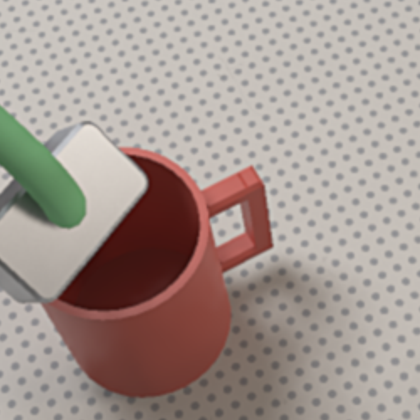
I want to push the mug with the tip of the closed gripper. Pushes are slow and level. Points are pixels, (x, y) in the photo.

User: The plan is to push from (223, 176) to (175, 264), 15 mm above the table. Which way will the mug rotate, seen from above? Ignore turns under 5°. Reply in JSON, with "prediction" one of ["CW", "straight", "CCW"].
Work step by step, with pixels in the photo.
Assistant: In the photo, it goes mostly down.
The center of mass is at (146, 278). Projected to the push's height, it's at (155, 301).
The push's line passes through the center of mass.
Pushing down, through the center of mass, slides it with almost no turn.
Answer: {"prediction": "straight"}
